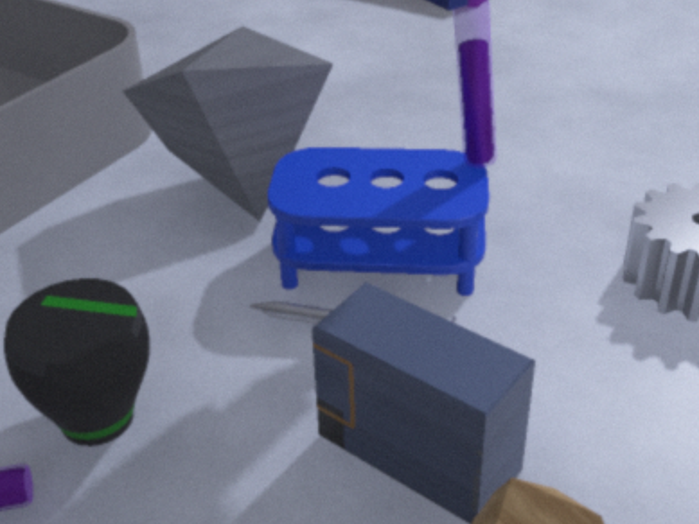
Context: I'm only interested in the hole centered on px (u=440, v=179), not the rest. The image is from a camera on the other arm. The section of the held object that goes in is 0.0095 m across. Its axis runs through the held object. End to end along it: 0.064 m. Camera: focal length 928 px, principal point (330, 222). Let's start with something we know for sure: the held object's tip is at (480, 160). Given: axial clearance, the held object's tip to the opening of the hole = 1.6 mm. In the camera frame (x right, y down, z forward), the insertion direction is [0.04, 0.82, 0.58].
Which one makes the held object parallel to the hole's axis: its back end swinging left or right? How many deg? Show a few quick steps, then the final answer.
Lower end at (480, 160)
30 mm back along its center line: (474, 63)
If it were straight, that would be at (486, 65)
The difference has a component of 12.1 px left
At about 3.74 px/mm, that's 12.1 / 3.74 = 3.2 mm
Its back end leans asin(3.2 / 30) = 6° that way, so its lower end points right
Final answer: right, 6°
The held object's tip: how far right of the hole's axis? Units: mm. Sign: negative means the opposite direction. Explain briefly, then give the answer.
Lower end at (480, 160), hole at (440, 179)
Gap along the axis ≈ 1.6 mm
Pushed straight in, it lands at (480, 165)
Its miss has a component of 38.8 px right
Scale that way ≈ 3.53 px/mm
Offset = 38.8 / 3.53 = 11.0 mm
Final answer: 11.0
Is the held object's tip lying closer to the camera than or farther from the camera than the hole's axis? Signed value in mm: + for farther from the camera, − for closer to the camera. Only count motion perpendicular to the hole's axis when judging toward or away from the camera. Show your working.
Lower end at (480, 160), hole at (440, 179)
Gap along the axis ≈ 1.6 mm
Pushed straight in, it lands at (480, 165)
Its miss has a component of 15.3 px farther from the camera
Scale that way ≈ 1.86 px/mm
Offset = 15.3 / 1.86 = 8.2 mm
Final answer: 8.2
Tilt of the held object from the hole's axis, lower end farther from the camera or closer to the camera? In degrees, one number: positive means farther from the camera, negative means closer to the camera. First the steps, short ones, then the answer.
If it were straight, the held object would be seen about 59° from end-on
It's seen about 62° from end-on
Its back end leans 62 - 59 = 3° farther from the camera, so its lower end points closer to the camera
Final answer: -3
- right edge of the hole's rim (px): (458, 179)
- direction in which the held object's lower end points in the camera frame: [0.14, 0.84, 0.52]
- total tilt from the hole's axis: 7°
